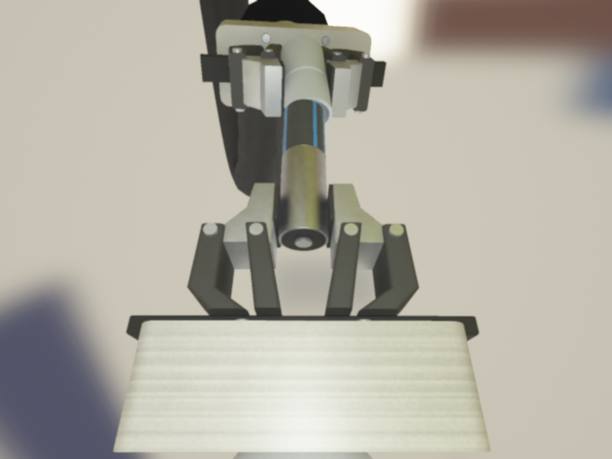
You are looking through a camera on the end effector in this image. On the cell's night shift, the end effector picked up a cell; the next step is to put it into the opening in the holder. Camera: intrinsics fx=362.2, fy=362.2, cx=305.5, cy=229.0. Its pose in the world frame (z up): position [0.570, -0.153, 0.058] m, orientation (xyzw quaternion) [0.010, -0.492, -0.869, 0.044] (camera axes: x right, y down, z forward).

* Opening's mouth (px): [309, 116]
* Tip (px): [304, 114]
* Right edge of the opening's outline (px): [329, 113]
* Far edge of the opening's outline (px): [310, 130]
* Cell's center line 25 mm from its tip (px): [303, 156]
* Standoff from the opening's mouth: 1.6 mm
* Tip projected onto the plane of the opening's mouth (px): [303, 112]
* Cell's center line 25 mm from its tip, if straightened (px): [309, 159]
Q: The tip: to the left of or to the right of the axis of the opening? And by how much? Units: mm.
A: Left, 2.2 mm
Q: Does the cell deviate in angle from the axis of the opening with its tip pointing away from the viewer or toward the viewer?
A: Away
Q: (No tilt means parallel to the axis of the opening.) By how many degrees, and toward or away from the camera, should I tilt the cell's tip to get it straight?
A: 5 degrees, toward the camera.
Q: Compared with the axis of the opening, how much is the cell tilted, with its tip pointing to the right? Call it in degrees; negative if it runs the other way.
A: 5
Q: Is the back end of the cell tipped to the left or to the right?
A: left
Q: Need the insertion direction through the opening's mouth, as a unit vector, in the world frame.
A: [0.00, 0.84, -0.55]
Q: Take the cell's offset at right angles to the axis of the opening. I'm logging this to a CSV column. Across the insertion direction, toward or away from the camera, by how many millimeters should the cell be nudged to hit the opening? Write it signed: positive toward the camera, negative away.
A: -3.1
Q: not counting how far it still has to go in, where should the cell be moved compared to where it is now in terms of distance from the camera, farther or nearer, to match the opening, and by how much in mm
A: farther, 3.1 mm
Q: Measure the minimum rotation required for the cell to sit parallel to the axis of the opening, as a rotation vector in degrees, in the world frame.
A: [-4, -3, -4]
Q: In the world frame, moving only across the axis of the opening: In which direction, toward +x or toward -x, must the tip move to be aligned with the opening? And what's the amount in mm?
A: -x, 2.5 mm
